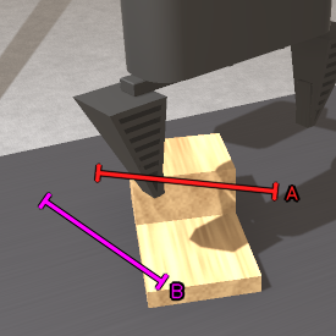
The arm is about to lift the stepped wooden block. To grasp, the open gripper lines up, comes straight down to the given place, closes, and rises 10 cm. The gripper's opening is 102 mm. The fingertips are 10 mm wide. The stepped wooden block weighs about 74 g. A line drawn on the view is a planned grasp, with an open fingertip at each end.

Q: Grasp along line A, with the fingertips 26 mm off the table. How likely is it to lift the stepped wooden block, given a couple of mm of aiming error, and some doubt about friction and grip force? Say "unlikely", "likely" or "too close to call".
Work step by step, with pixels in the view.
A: Open fingertips: (98, 172) and (275, 191)
Way in: clear.
The fingers overlap it by 12 mm from their tips.
Width at the pads: 62 mm
Once gripped, the pads press on it about 10° from head-on.
Weight: about 74 g
Center of mass: (183, 200), 4 mm horizontally from the middle of where it's gripped
The pads can hold that.
Answer: likely
